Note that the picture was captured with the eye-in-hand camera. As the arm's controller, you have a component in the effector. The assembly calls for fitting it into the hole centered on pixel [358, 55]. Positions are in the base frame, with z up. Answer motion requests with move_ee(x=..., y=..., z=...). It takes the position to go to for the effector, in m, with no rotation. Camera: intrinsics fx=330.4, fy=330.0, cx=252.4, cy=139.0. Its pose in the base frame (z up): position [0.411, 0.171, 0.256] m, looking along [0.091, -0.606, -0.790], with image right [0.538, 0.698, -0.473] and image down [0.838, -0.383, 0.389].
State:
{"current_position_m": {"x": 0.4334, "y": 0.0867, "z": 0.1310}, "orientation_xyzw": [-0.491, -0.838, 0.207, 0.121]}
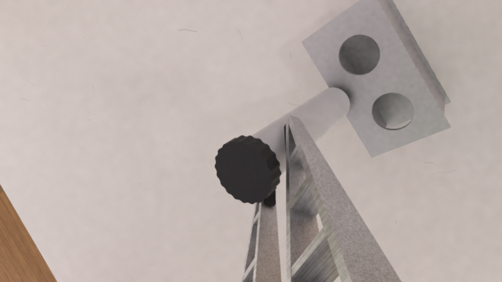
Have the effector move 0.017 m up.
move_ee(x=0.4334, y=0.0867, z=0.1480)

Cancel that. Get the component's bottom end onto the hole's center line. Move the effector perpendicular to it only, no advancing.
move_ee(x=0.4155, y=0.1139, z=0.1310)

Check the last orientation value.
[-0.491, -0.838, 0.207, 0.121]
